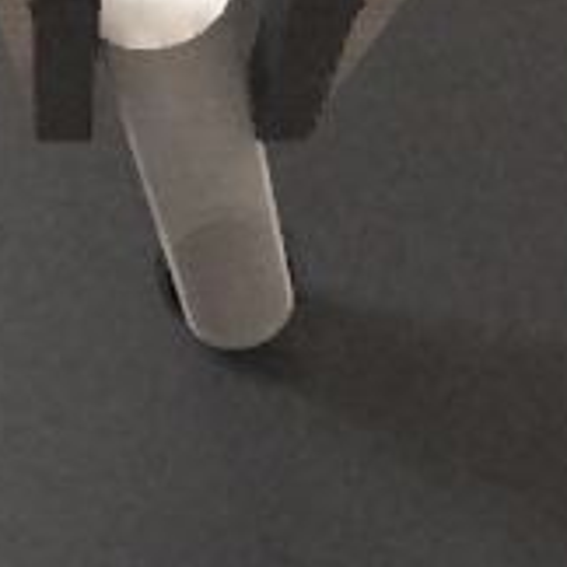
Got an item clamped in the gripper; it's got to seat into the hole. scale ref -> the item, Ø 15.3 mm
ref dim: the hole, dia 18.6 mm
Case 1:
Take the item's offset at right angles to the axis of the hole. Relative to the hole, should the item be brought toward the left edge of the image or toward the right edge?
It should be brought toward the left edge.
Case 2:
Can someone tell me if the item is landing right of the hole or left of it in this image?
It's landing right of it.
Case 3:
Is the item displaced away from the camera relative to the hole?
No
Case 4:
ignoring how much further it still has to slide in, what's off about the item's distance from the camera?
it's too close
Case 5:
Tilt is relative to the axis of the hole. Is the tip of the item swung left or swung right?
It's swung right.
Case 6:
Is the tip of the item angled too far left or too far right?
Too far right
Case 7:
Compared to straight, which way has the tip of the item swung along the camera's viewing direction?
Toward the camera
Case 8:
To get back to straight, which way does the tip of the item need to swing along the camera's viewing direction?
Away from the camera
